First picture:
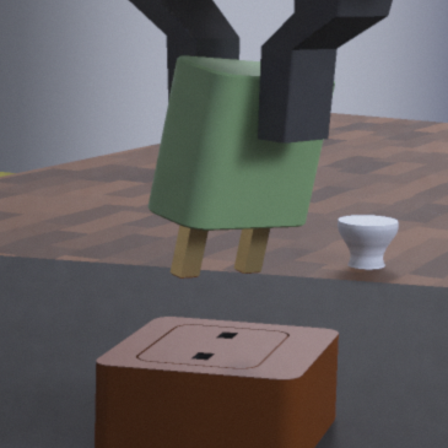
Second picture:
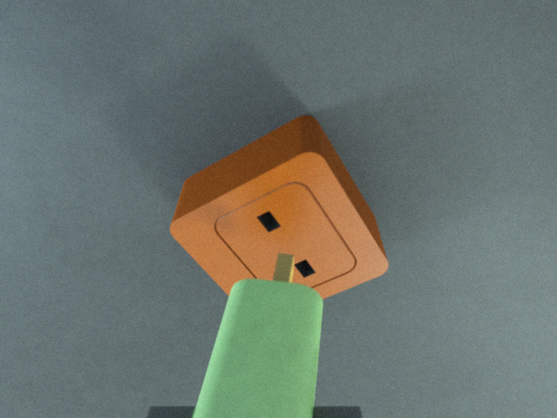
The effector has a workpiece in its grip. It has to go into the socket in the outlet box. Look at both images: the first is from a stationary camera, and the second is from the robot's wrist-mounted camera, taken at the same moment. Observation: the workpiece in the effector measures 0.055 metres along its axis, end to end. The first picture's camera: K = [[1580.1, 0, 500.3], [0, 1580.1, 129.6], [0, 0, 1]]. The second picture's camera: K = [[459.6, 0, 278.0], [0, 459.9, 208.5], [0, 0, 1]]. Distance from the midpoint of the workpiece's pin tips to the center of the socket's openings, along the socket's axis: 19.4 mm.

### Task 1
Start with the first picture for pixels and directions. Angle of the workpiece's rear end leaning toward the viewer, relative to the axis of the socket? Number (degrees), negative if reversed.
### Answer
3

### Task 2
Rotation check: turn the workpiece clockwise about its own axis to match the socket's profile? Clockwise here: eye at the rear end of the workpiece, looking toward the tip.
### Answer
No

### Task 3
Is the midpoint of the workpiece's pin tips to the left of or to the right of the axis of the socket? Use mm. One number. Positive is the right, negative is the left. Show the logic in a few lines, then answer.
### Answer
Tip at (216,273), socket at (215,345)
Gap along the axis ≈ 19.4 mm
Pushed straight in, it lands at (214,346)
Its miss has a component of 1.2 px to the left
Scale that way ≈ 3.89 px/mm
Offset = 1.2 / 3.89 = 0.3 mm
Final answer: -0.3

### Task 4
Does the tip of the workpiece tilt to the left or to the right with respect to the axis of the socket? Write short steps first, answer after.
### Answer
Tip at (216,273)
50 mm back along its center line: (255,86)
If it were straight, that would be at (222,81)
The difference has a component of 33.1 px to the right
At about 3.97 px/mm, that's 33.1 / 3.97 = 8.3 mm
Its rear end leans asin(8.3 / 50) = 10° that way, so its tip points to the left
Final answer: Left

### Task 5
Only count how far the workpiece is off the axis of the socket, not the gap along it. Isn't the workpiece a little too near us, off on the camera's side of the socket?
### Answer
Yes
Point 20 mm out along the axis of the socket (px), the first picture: (217,270)
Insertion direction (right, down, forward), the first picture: [-0.05, 0.99, 0.12]
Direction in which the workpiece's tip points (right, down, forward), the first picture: [-0.22, 0.96, 0.14]
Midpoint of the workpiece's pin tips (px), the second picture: (286,288)
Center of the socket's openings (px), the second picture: (287,246)
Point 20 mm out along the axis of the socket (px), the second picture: (288,293)
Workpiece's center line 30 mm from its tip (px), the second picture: (267,391)
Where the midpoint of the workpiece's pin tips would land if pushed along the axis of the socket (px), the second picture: (285,243)
